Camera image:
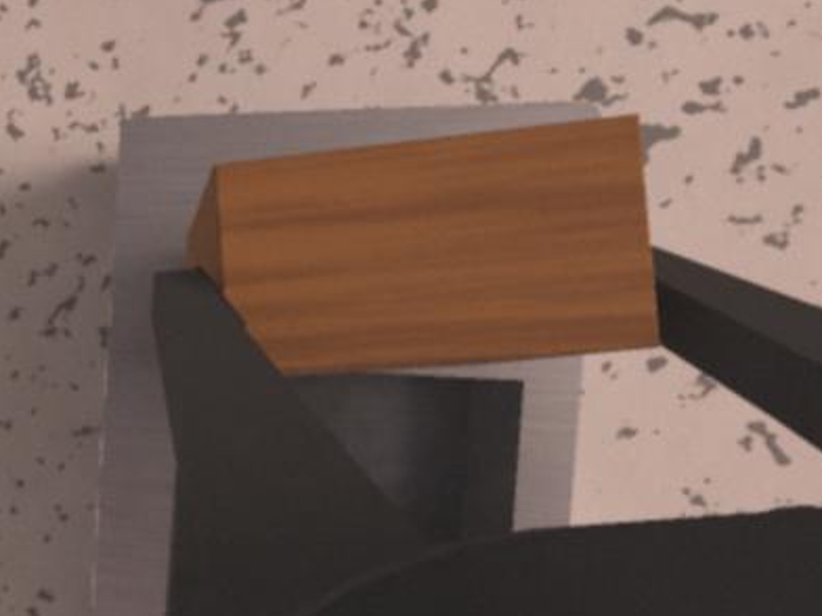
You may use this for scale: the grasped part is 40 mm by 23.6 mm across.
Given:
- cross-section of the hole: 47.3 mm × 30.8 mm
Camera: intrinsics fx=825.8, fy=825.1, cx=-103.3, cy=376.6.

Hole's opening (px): (351, 463)
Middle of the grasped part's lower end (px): (324, 299)
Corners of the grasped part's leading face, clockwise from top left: (186, 238), (463, 211), (475, 365), (195, 380)
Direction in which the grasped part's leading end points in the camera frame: [0.27, 0.03, 0.96]
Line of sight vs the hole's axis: 13 deg
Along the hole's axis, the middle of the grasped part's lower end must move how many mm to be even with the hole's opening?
Unclear when looking along the axis: roughly 3 to 19 mm. A side view would help.
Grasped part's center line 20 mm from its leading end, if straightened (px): (352, 287)
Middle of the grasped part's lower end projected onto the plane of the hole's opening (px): (313, 303)
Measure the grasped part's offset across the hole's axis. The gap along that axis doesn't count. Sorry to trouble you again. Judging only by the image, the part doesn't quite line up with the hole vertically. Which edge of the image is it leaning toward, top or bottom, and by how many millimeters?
Top, 26.9 mm
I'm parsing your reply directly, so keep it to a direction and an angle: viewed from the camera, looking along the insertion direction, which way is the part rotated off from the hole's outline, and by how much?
counterclockwise 7°
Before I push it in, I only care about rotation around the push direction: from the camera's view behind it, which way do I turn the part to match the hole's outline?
Clockwise
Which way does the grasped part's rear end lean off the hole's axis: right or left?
Right
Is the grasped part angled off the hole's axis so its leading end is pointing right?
No
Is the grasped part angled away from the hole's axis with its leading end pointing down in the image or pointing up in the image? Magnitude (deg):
2 deg down
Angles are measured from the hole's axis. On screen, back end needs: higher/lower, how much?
Lower, 2°
